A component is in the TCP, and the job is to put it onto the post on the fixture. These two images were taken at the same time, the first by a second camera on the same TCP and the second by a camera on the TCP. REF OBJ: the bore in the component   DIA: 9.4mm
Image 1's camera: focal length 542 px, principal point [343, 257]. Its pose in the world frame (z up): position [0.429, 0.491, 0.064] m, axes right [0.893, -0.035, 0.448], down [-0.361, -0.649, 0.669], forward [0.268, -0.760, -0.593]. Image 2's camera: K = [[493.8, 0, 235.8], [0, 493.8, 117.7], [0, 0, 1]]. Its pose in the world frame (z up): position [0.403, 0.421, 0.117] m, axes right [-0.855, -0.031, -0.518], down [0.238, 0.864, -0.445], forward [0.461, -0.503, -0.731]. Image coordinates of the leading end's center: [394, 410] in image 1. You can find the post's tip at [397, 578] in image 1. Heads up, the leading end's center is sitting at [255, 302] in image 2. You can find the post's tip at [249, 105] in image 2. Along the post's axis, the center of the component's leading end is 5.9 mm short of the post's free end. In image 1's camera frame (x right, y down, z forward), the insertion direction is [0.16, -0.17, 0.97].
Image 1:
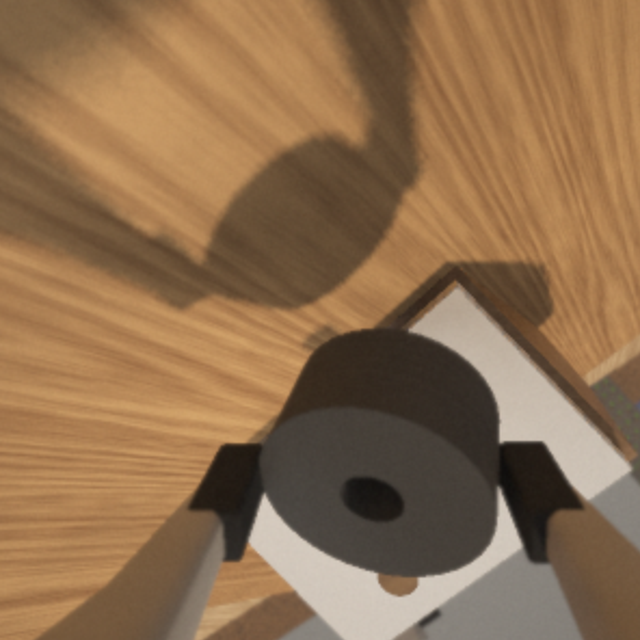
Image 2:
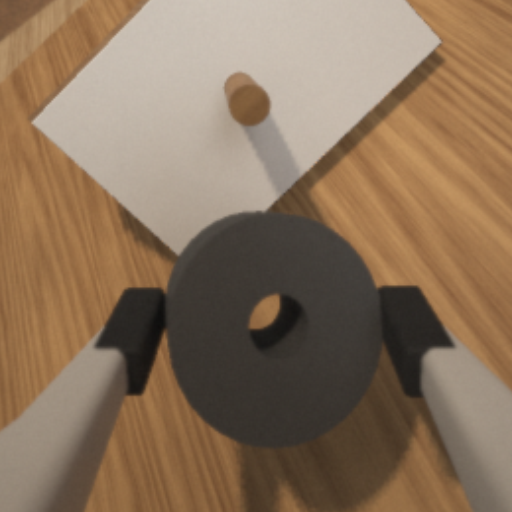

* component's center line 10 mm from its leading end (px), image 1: [382, 456]
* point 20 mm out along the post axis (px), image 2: [260, 123]
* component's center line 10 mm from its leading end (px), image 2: [267, 314]
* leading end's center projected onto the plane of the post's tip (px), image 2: [253, 287]
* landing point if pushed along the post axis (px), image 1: [396, 395]
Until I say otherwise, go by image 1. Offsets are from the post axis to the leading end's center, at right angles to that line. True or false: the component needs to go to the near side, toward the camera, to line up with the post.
False
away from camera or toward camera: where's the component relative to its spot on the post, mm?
toward camera, 36.8 mm
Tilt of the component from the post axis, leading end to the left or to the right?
right
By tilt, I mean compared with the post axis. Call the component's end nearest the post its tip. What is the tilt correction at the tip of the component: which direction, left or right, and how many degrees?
Left, 5°
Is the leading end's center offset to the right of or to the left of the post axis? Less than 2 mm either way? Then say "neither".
left
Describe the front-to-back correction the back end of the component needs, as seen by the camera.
Leaning toward the camera
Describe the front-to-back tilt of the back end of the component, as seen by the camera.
Leaning away from the camera
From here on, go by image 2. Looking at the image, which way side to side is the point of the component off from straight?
Left
